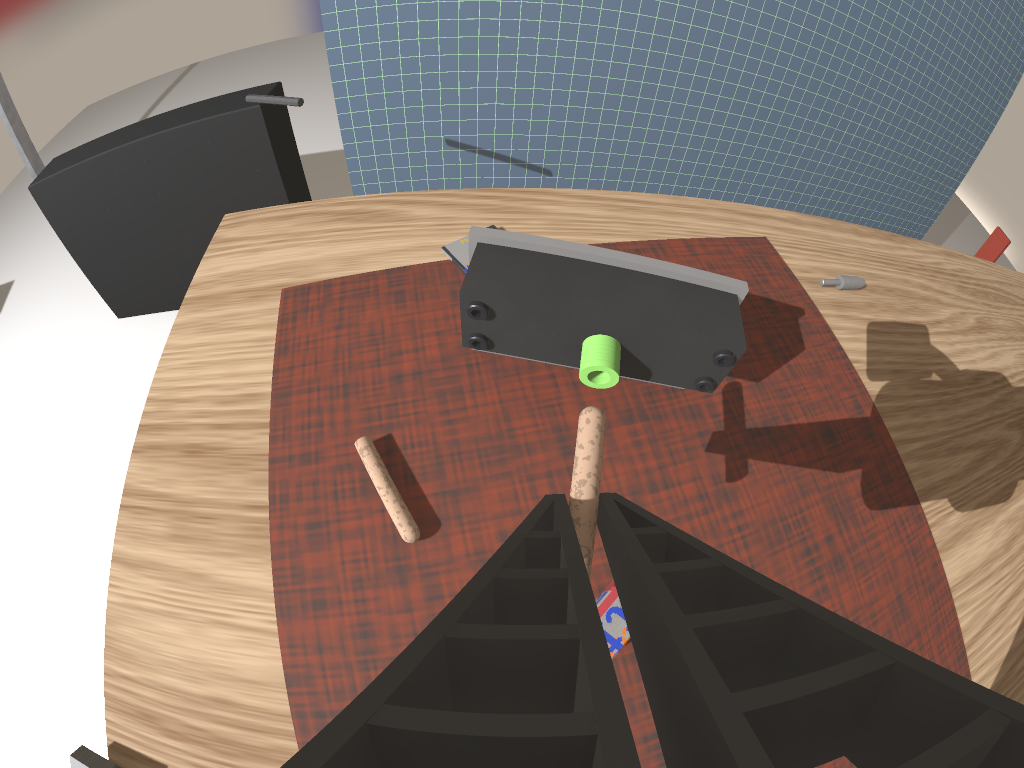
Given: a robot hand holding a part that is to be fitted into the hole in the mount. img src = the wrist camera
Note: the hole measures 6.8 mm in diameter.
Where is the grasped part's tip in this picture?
[593, 407]
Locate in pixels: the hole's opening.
[598, 377]
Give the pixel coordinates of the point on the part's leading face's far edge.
[593, 410]
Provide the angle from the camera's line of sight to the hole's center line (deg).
56°
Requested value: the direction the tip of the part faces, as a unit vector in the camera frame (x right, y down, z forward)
[0.16, -0.84, 0.52]
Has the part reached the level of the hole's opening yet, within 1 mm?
no
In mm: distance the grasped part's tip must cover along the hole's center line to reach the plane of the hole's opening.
16.7 mm
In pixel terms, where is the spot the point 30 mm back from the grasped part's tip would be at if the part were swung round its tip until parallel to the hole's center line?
[579, 527]
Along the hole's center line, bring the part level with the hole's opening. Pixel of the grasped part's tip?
[598, 353]
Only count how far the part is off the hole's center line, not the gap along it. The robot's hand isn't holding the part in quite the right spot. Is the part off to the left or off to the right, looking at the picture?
It's off to the left.
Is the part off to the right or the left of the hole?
It's off to the left.
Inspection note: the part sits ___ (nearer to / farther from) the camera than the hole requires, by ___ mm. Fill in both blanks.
Nearer to, 11.4 mm
